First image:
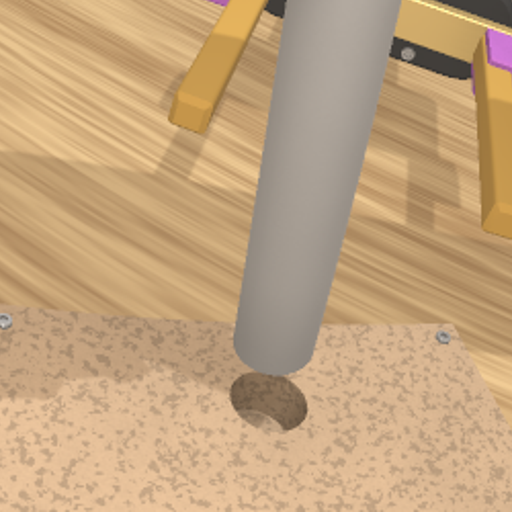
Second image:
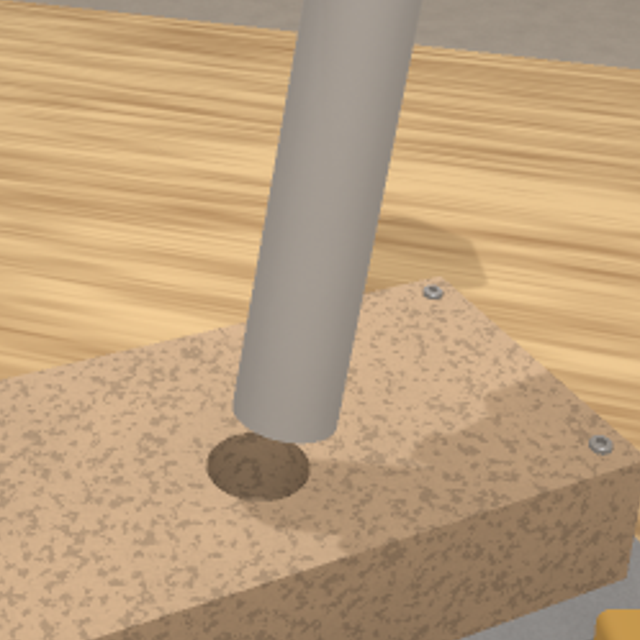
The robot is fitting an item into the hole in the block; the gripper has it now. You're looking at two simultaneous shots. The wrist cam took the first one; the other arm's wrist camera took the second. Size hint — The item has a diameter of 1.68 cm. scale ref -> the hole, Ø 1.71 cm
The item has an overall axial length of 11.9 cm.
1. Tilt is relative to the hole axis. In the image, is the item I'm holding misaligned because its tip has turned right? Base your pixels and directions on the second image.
No
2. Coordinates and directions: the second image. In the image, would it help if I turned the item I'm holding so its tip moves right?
Yes
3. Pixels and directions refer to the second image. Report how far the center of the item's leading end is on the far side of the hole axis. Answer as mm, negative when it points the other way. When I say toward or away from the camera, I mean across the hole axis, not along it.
-4
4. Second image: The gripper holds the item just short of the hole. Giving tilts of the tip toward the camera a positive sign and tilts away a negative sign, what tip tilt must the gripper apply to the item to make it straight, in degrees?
-9°
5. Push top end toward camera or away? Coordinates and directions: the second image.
toward
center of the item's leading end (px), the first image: (273,343)
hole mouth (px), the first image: (269,400)
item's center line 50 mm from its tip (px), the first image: (311,163)
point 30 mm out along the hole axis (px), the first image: (312,306)
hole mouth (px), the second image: (258,465)
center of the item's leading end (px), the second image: (284,414)
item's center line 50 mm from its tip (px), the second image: (341,114)
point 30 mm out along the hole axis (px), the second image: (264,311)
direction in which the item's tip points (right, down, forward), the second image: [-0.15, 0.96, 0.25]
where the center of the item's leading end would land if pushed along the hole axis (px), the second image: (281,482)
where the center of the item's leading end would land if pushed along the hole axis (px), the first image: (256,383)
